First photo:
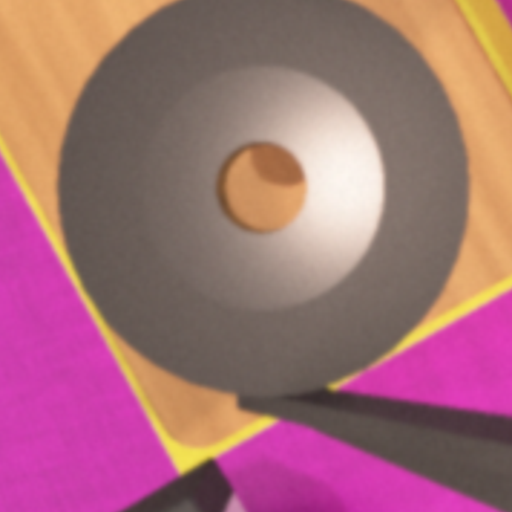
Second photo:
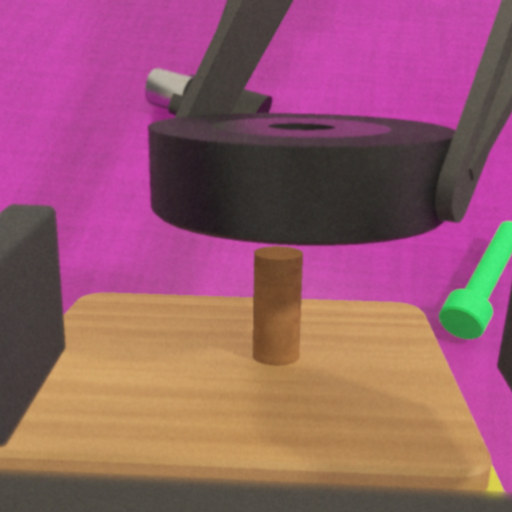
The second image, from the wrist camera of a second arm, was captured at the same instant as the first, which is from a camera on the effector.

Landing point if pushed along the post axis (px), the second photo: (296, 258)
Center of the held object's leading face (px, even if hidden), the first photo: (268, 187)
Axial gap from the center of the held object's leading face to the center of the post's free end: 9.1 mm
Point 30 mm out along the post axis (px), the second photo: (282, 83)
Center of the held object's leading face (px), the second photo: (298, 208)
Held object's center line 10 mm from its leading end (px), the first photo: (263, 187)
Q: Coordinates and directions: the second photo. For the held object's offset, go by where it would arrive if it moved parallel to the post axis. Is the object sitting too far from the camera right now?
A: No
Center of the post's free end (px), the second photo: (278, 252)
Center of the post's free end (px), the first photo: (282, 153)
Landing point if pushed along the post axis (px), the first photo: (272, 187)
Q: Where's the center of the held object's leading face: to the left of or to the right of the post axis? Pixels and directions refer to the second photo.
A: Right
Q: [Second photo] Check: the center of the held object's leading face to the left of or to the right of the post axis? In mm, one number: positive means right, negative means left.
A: +3.4
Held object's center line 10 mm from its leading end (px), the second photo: (300, 151)
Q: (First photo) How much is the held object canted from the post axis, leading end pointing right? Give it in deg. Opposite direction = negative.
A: 0
